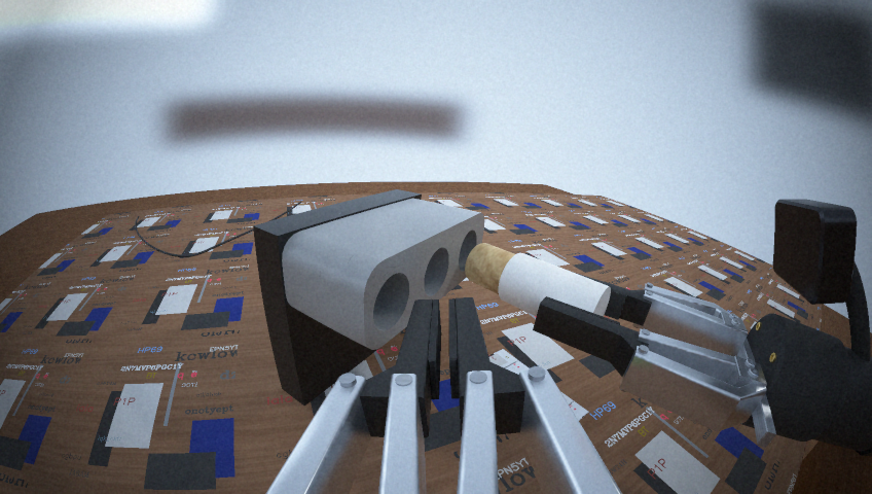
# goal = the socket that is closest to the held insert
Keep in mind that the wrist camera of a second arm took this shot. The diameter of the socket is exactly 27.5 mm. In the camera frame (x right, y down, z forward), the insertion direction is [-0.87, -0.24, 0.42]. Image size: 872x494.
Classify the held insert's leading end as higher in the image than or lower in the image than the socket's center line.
Lower
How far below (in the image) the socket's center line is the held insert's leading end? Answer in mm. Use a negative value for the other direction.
5.3
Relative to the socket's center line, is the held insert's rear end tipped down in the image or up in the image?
Down
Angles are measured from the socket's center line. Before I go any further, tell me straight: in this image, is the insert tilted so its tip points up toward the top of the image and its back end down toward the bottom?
Yes
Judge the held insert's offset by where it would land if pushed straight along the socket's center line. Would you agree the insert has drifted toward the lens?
No
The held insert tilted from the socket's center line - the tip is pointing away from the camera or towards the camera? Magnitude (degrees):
Away, 16 degrees
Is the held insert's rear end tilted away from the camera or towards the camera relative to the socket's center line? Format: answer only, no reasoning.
Towards
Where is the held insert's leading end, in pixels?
(477, 261)
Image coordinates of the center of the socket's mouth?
(468, 250)
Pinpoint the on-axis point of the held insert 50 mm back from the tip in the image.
(543, 290)
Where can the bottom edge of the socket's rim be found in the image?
(462, 271)
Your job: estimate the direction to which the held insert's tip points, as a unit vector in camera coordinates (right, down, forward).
[-0.70, -0.30, 0.65]
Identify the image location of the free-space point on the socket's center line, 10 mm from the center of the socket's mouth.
(482, 254)
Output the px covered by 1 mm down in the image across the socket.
1.6
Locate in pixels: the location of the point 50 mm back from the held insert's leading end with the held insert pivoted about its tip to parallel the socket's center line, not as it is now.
(551, 282)
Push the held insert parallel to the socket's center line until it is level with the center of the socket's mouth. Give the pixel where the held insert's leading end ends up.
(468, 259)
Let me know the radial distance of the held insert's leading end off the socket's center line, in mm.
8.0 mm
